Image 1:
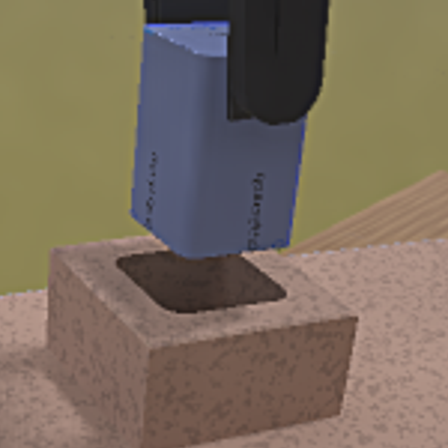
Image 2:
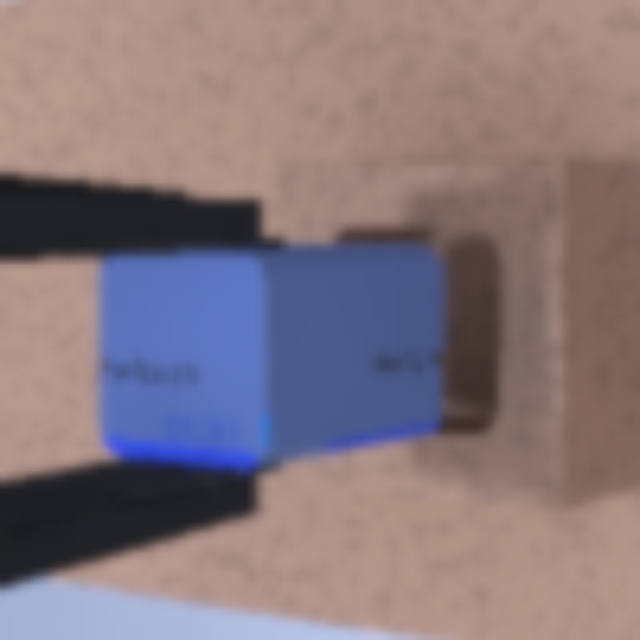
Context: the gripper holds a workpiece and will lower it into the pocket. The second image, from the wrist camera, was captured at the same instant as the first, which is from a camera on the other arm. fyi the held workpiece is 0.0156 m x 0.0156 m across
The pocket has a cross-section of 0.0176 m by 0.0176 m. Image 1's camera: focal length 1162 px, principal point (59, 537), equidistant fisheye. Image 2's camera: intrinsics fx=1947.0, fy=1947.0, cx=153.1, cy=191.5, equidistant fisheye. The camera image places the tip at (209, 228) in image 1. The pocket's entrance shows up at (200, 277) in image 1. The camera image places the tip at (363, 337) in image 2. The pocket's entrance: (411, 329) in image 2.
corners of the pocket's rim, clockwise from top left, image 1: (107, 257), (225, 242), (296, 298), (171, 316)
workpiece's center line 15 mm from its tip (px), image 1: (221, 113)
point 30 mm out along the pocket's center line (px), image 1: (223, 45)
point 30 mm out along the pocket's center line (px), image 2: (195, 353)
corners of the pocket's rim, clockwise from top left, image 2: (327, 226), (501, 228), (499, 438), (326, 424)
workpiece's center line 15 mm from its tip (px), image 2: (256, 349)
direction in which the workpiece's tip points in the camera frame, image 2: [0.64, 0.00, 0.77]
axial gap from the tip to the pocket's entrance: 0.0065 m
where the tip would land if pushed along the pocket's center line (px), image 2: (404, 332)
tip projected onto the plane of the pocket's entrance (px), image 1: (204, 275)

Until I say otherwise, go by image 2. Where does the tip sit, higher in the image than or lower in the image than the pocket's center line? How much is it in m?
0.0002 m lower

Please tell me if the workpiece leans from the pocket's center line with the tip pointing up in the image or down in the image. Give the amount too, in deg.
0°

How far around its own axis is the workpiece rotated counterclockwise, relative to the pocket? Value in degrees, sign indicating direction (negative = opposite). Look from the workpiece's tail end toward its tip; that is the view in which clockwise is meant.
0

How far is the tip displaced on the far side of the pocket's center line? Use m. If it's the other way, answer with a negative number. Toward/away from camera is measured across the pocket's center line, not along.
0.0007

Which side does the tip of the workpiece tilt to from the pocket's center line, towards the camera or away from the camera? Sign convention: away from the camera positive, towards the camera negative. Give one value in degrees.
0
